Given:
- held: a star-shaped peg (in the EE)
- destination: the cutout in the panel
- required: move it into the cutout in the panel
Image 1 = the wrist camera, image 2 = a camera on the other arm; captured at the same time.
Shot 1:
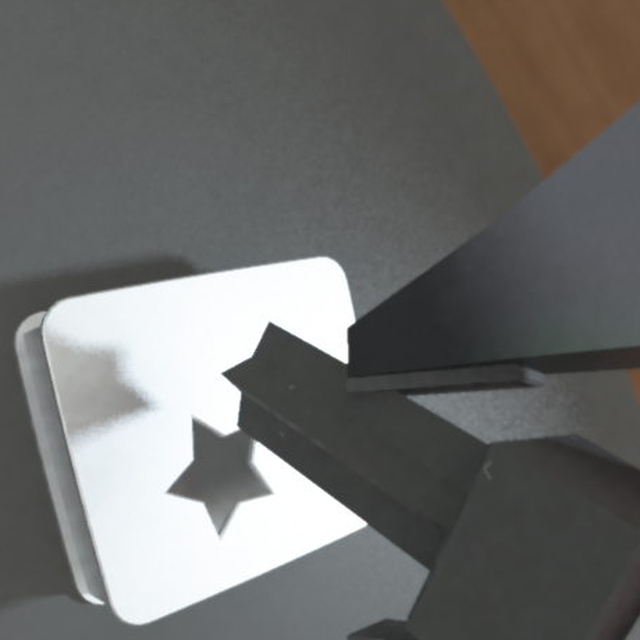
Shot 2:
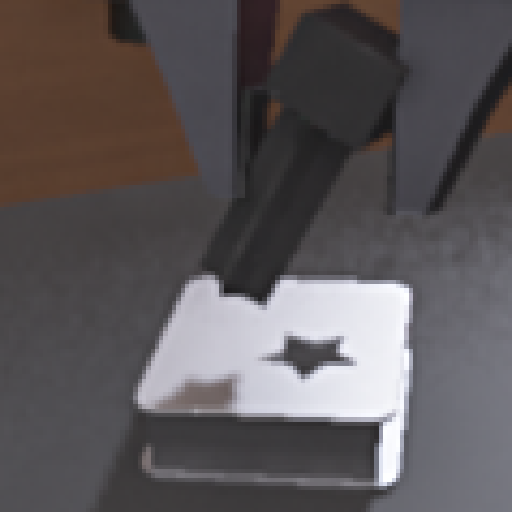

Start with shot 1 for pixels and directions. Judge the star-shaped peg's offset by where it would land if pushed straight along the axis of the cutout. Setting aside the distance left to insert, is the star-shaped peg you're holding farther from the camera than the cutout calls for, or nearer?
Nearer

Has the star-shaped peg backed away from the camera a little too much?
No

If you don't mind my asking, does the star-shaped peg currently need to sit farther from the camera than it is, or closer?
farther

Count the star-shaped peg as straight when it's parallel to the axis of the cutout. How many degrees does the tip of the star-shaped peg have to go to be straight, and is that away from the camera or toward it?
8°, away from the camera

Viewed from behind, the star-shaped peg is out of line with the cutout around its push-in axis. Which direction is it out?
Clockwise

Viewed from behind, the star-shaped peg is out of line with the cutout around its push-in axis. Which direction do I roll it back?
Counterclockwise

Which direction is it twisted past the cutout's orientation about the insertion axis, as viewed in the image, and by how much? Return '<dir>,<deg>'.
clockwise,15

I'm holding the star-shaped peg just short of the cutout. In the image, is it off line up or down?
up

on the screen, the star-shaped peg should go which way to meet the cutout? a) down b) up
a

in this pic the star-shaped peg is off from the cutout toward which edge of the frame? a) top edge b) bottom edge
a

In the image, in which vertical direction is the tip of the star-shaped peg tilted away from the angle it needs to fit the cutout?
Up
